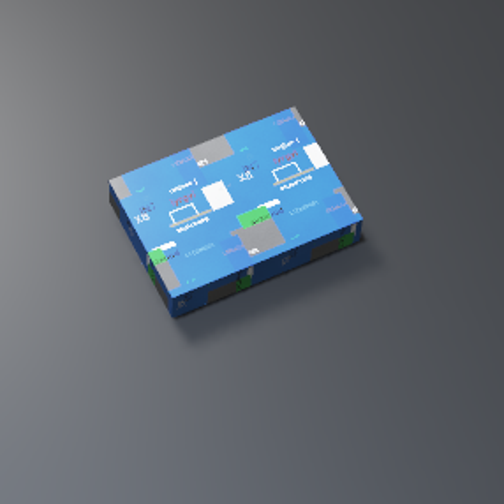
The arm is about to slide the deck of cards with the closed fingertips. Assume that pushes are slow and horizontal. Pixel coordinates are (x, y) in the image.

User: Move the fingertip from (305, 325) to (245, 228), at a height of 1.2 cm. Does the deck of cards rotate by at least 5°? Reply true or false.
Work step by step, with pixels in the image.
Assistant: In the image, it goes mostly up.
The center of mass is at (234, 210).
The push's line passes through the center of mass.
Pushing up, through the center of mass, slides it with almost no turn.
Answer: false
